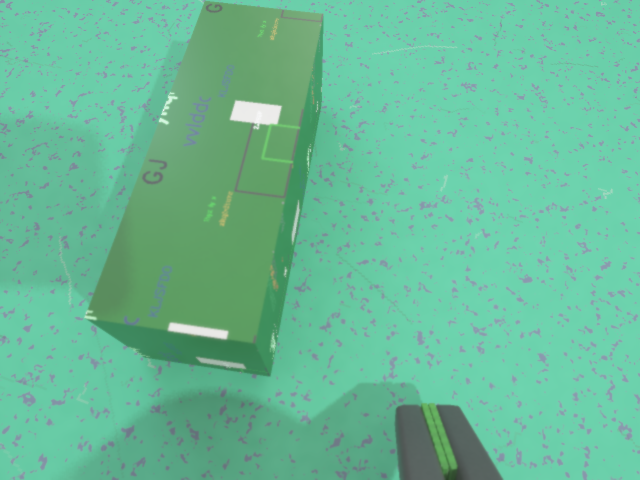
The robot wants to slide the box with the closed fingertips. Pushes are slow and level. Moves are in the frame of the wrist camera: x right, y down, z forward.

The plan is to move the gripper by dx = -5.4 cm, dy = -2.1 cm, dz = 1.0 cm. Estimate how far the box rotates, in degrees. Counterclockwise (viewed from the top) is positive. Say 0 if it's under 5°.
-20
